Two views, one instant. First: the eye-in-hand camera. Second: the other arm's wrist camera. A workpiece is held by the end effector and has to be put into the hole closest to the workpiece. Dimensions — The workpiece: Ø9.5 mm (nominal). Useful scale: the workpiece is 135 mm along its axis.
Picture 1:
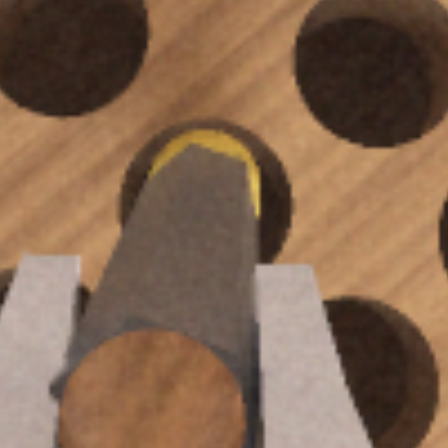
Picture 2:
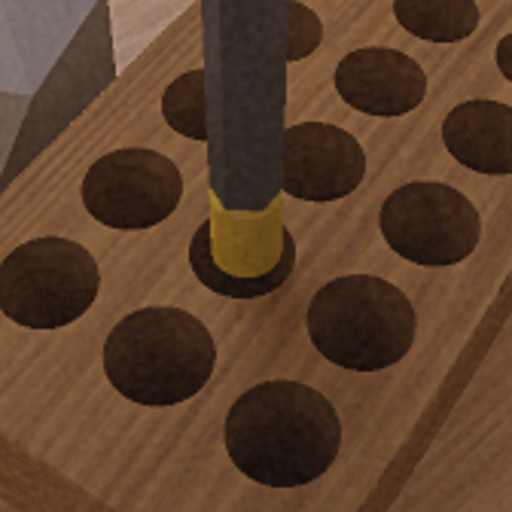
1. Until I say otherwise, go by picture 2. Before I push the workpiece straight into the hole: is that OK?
No. Tilt the workpiece's upper end 7.5 degrees closer to the camera, pivoting on its bottom. Then push it straight in.
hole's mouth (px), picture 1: (205, 206)
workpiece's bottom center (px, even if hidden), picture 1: (205, 185)
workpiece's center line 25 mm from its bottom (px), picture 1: (198, 215)
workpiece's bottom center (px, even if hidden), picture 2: (246, 254)
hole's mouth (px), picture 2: (242, 252)
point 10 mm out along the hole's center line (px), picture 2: (243, 211)
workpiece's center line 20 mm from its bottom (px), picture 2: (245, 150)
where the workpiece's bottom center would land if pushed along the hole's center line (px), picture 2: (246, 262)
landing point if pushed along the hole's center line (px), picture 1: (205, 186)
